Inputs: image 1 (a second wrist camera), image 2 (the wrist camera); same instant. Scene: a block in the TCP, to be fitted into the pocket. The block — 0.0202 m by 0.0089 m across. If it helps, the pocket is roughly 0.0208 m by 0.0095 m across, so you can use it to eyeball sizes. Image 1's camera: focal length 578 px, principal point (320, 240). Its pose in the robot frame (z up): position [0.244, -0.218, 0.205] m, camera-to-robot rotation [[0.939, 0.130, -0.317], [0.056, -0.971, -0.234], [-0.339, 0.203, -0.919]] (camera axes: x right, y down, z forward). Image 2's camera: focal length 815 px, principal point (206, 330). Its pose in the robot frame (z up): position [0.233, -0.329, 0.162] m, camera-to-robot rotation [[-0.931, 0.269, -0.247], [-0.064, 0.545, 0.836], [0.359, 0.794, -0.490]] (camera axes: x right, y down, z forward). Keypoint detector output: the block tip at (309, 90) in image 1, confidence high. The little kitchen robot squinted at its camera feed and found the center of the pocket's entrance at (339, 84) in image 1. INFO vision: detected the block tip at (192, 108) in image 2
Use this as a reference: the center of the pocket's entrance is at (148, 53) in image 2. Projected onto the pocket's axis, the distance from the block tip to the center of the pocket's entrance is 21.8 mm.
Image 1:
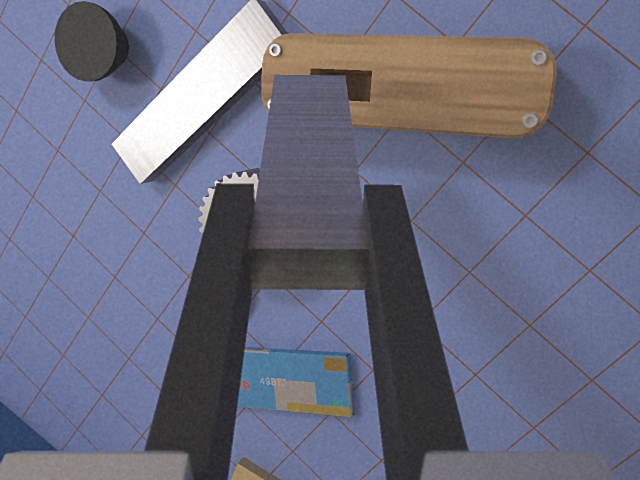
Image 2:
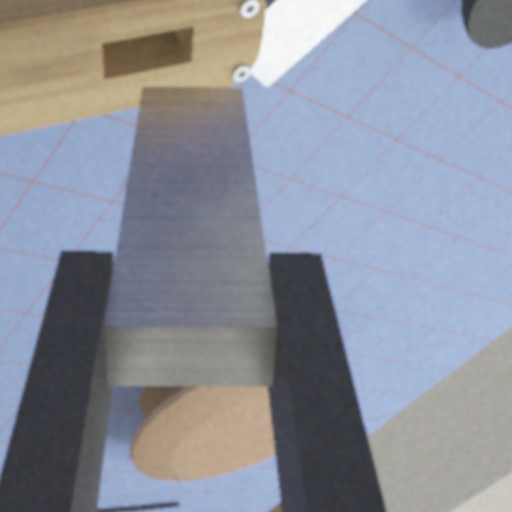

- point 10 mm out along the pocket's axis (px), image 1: (329, 83)
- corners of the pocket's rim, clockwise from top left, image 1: (310, 68), (372, 70), (369, 101), (308, 98)
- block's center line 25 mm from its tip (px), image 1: (309, 126)
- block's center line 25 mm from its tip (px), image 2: (191, 158)
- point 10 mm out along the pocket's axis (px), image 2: (163, 82)
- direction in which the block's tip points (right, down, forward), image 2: [-0.01, -0.58, 0.82]
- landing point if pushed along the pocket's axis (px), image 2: (156, 41)
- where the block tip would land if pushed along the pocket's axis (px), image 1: (333, 92)
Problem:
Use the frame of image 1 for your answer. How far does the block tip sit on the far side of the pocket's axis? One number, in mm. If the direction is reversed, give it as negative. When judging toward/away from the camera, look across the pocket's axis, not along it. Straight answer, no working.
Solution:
2
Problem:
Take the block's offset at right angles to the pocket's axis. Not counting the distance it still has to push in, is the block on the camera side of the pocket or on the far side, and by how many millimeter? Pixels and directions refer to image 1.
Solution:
On the far side, 2 mm.
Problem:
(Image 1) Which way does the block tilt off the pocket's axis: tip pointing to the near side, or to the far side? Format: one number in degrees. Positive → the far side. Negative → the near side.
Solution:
23
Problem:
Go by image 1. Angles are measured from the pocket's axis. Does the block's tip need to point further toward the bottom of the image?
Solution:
Yes
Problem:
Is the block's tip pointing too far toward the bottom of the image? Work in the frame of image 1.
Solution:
No
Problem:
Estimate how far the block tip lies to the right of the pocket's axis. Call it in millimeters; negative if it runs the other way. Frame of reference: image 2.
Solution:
3
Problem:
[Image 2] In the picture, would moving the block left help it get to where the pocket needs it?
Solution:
Yes
